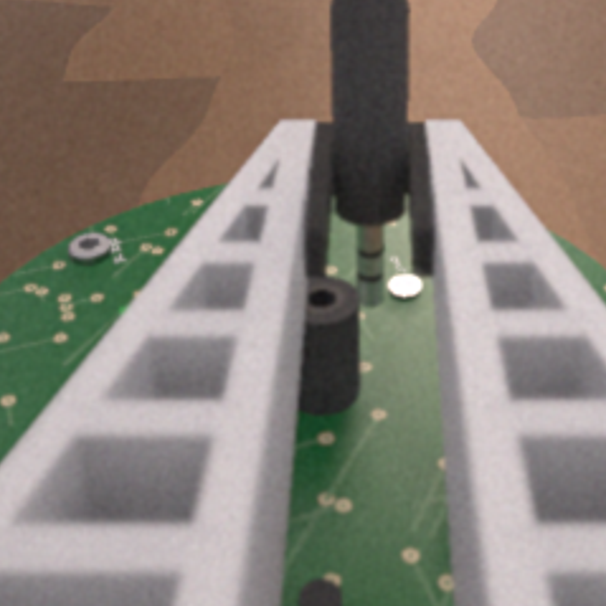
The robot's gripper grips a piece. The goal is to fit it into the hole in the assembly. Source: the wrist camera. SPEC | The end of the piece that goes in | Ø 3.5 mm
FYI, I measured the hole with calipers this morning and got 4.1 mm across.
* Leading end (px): [370, 302]
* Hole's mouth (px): [321, 298]
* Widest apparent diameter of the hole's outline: 31 px
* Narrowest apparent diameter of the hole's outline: 19 px
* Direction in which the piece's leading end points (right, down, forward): [0.00, 0.92, 0.40]
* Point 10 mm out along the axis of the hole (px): [319, 234]
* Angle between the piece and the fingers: 90.0°
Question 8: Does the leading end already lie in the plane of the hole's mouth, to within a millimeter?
No
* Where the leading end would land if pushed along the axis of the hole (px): [370, 318]
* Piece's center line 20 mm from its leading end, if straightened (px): [370, 163]
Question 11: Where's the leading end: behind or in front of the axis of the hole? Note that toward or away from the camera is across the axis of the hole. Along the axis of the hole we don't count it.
In front
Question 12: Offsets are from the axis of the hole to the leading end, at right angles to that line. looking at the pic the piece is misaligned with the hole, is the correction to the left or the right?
to the left
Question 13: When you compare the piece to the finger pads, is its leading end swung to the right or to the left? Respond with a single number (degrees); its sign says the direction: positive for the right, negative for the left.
0.0
